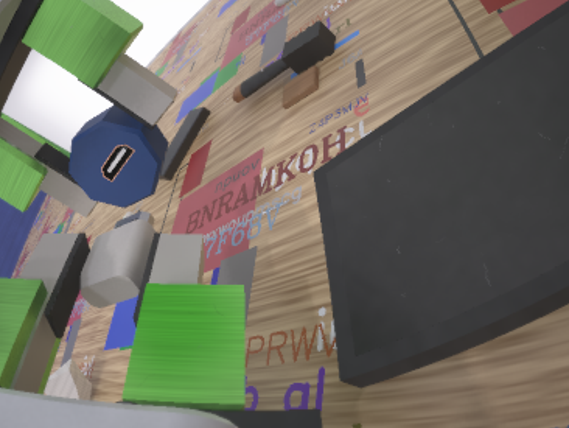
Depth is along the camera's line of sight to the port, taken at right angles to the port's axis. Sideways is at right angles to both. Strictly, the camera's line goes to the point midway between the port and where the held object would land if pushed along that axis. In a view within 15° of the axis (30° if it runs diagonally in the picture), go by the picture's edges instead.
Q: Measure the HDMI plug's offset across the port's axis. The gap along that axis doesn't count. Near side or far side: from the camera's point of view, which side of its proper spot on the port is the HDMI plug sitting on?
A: Far side
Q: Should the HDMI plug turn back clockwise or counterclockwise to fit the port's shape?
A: counterclockwise
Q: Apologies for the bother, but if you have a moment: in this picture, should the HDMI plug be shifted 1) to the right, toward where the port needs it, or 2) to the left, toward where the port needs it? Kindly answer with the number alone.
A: 2
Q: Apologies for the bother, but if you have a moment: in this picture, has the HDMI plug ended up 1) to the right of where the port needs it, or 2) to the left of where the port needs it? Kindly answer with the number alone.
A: 1
